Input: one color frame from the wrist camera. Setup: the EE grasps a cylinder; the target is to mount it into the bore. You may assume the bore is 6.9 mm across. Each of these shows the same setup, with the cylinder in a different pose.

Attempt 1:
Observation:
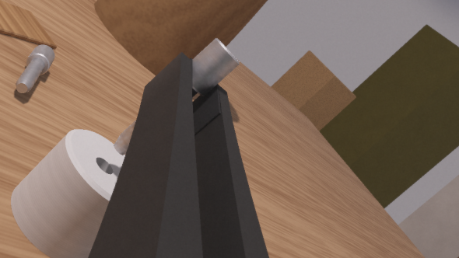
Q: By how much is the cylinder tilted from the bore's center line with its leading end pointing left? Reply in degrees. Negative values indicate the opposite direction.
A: 3

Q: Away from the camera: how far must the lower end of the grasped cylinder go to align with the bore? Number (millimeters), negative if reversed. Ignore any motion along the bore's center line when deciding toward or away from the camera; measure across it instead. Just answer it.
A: -2

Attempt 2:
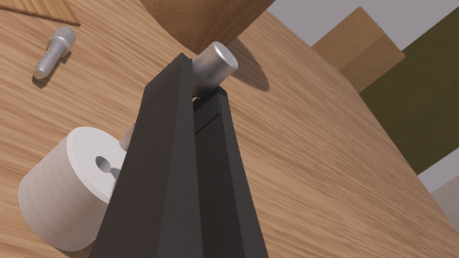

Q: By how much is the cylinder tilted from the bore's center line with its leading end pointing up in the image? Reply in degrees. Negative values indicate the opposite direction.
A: 0

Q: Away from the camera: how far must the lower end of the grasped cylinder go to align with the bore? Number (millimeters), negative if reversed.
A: 0

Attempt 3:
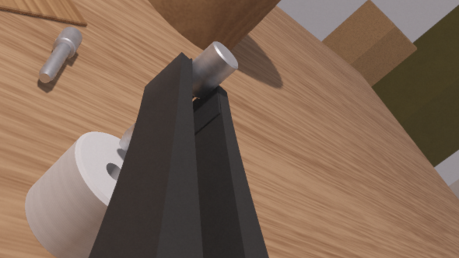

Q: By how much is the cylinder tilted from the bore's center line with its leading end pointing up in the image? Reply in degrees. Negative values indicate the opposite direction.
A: 2

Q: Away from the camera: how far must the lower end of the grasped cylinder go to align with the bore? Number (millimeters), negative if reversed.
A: -10

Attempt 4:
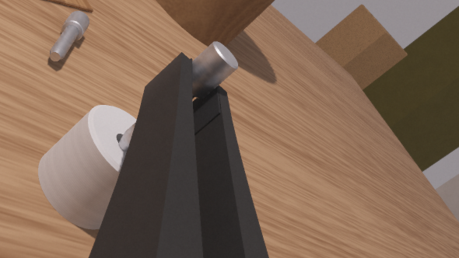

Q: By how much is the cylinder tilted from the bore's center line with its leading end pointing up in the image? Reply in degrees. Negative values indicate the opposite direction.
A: 0

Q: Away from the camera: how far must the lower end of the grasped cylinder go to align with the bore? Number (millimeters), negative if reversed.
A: 3
